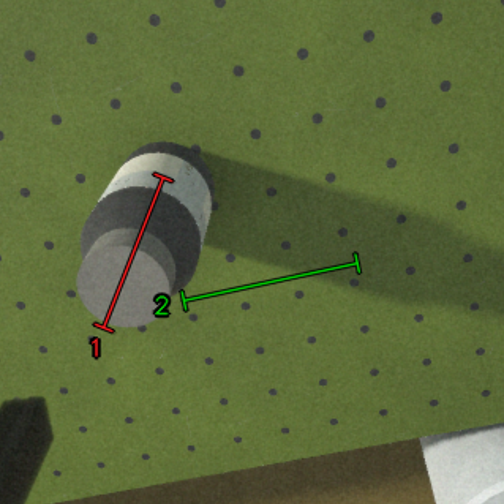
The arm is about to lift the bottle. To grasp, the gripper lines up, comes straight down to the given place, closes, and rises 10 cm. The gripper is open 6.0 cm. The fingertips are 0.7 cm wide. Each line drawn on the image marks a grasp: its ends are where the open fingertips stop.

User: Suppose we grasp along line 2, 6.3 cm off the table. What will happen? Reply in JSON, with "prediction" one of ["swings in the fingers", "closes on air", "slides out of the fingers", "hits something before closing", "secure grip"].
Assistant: {"prediction": "hits something before closing"}
